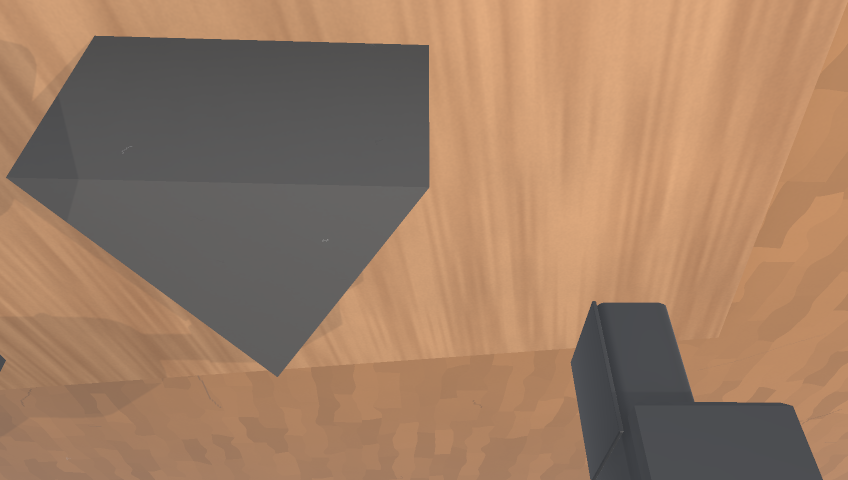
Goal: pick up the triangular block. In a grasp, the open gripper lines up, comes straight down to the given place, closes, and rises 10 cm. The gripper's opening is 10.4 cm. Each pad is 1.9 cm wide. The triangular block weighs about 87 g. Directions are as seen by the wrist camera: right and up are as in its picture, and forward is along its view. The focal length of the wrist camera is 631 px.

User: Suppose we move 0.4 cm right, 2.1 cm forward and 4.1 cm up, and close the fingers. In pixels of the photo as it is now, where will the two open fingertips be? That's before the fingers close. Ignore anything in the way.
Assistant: (71, 118) and (577, 119)

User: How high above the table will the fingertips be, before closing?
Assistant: 1.4 cm

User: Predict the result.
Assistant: It's held firmly, and lifts cleanly.
